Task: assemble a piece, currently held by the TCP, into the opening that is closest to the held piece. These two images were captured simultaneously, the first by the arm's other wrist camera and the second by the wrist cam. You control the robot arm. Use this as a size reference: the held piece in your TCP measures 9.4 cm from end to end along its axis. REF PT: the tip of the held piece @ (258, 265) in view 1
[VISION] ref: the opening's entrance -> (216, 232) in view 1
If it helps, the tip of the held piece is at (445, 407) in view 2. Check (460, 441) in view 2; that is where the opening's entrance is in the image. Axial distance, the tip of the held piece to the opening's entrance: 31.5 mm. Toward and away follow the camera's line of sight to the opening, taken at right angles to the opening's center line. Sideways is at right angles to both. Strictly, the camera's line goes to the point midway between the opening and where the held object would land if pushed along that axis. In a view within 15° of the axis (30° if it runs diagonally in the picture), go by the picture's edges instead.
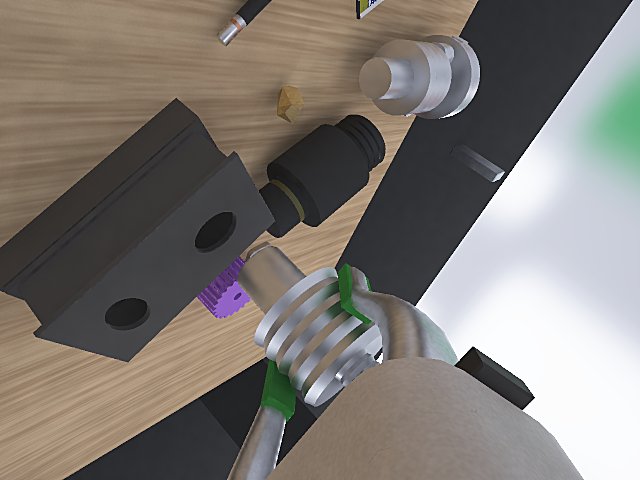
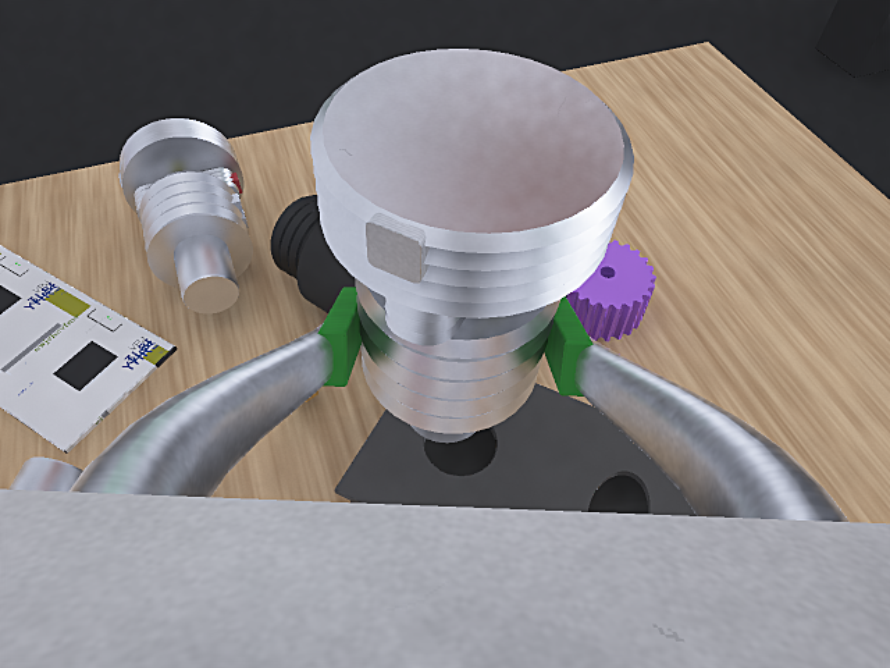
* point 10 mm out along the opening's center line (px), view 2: (461, 427)
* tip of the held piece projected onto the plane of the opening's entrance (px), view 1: (214, 223)
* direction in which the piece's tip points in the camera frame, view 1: [-0.67, -0.65, 0.36]
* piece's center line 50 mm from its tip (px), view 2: (456, 294)
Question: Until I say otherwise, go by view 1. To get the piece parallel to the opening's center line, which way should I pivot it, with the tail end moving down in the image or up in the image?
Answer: up
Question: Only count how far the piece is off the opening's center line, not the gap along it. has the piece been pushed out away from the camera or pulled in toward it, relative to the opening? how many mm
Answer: pulled in toward the camera, 7.3 mm
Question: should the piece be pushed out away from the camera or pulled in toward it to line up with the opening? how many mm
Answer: pushed out away from the camera, 7.3 mm
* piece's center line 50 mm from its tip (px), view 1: (335, 348)
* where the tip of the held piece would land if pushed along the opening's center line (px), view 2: (444, 457)
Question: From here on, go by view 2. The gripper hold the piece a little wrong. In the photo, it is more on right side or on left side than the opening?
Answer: Left side
